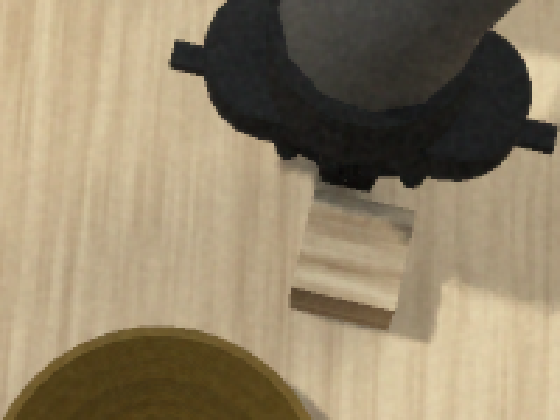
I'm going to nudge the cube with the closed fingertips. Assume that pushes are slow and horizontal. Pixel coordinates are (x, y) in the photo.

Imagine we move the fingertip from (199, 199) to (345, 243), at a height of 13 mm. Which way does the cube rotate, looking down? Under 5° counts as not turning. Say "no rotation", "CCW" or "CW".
CW
